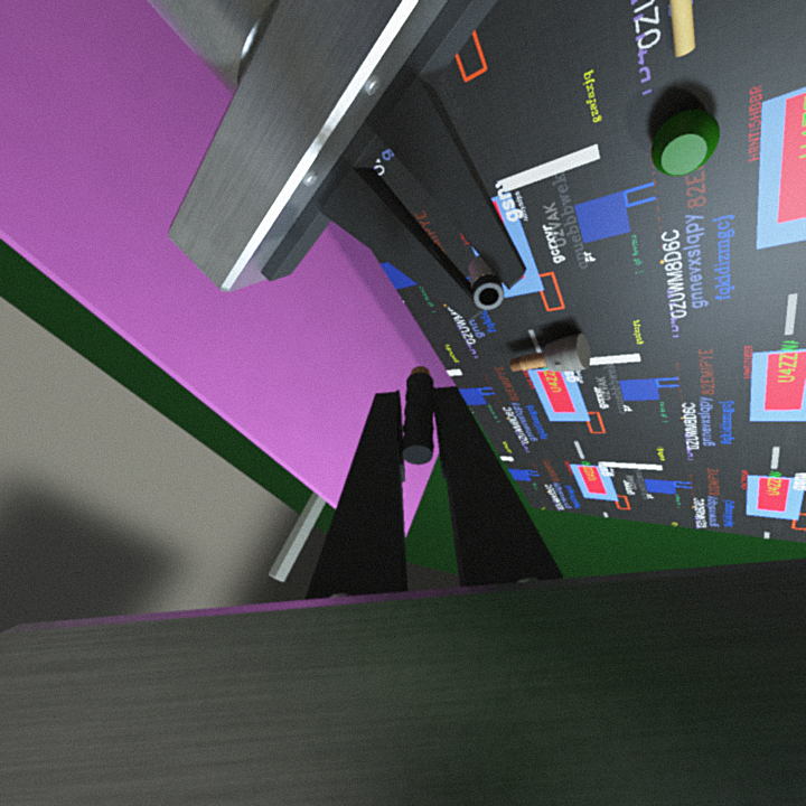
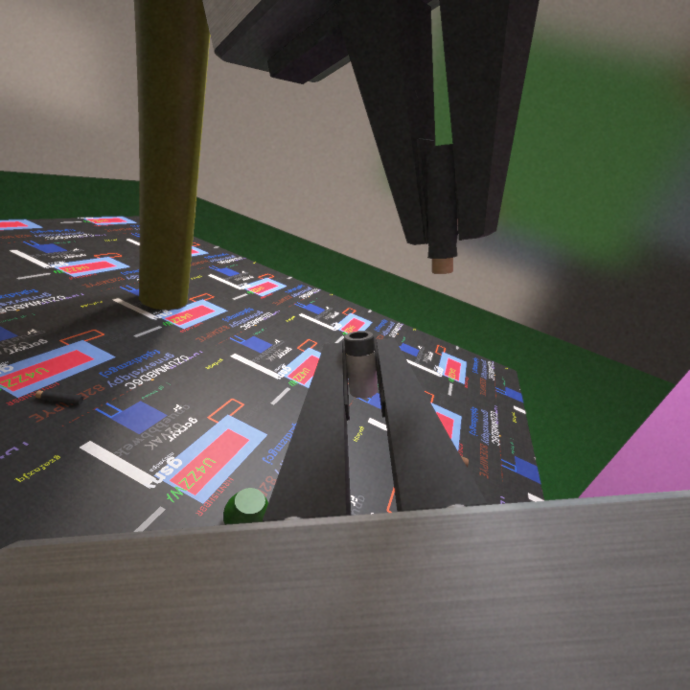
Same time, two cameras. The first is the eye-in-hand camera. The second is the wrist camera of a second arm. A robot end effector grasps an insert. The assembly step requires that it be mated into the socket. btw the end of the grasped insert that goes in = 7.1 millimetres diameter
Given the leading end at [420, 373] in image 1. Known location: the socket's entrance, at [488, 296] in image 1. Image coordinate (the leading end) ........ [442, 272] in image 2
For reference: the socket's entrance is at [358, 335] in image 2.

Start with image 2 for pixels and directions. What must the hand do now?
Move the insert 3.0 cm to the left and 0.1 cm further from the camera. Then slide it straight in.
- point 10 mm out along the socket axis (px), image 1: [491, 311]
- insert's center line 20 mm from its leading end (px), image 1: [419, 413]
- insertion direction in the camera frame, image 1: [0.04, -0.69, 0.73]
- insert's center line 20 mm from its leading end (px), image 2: [442, 209]
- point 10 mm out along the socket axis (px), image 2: [356, 309]
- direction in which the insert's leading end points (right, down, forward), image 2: [0.09, 0.93, 0.36]
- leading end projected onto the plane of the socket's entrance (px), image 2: [442, 332]
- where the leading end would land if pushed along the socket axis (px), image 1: [421, 338]
